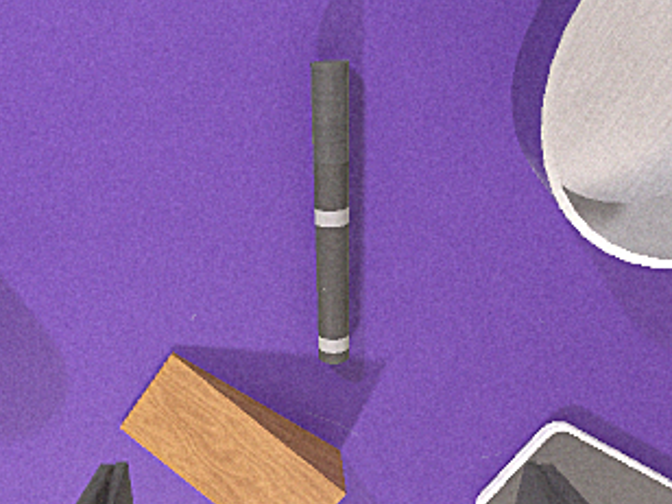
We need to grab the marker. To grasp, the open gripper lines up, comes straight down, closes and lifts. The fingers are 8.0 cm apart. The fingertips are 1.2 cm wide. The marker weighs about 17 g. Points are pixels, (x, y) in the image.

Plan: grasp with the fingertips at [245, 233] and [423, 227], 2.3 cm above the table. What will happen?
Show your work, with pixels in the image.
Way in: clear.
Between the pads: nothing. They close 0.7 cm short of it.
Answer: The fingers miss it, and close on air.
